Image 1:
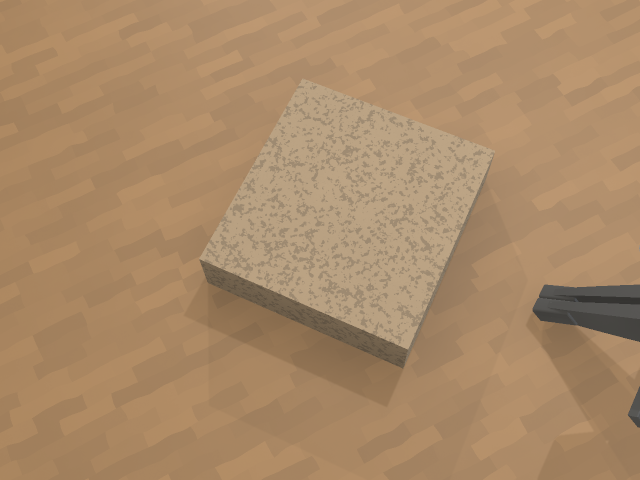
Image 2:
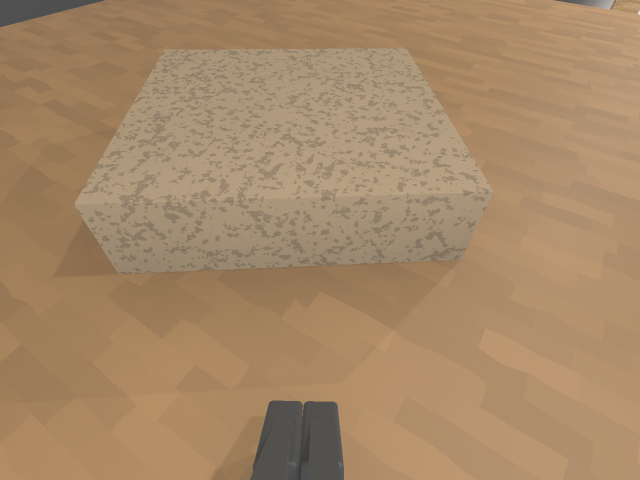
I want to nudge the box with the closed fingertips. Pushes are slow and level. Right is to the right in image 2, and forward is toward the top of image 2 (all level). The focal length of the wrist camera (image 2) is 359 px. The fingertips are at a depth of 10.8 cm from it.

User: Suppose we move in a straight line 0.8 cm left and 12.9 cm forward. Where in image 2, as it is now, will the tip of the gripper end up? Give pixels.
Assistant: [295, 164]

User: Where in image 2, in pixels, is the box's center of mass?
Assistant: [290, 139]

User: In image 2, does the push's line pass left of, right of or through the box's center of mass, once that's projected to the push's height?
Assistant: Through it

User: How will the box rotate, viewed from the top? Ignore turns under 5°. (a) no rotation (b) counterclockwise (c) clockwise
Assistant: a

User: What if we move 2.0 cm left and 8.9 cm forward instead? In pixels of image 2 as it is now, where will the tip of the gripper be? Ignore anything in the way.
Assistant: [265, 215]

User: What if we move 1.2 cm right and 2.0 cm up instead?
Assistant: [346, 397]
